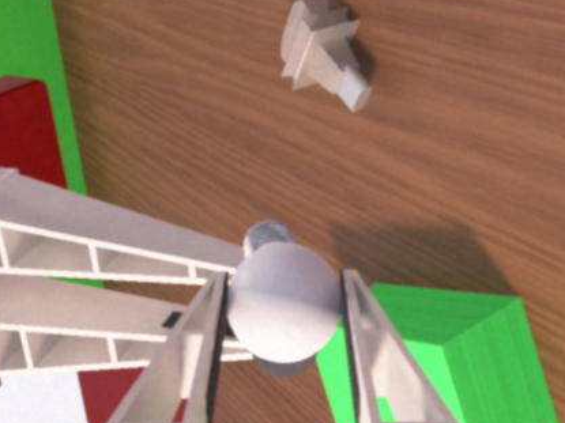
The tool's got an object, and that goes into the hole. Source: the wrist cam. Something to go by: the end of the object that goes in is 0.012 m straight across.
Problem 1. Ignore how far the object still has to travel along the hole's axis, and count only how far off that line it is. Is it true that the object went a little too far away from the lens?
No
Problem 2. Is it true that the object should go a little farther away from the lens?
Yes
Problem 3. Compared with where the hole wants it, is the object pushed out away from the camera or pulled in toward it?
Pulled in
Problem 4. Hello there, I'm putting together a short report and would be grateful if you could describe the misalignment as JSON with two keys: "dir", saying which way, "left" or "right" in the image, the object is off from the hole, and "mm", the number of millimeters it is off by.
{"dir": "left", "mm": 0.7}
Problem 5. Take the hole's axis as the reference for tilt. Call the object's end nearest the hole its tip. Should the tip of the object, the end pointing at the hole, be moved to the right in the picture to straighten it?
Yes
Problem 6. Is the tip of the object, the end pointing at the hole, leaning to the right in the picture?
No
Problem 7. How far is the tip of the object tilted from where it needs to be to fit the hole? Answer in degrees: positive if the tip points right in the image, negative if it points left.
-4°
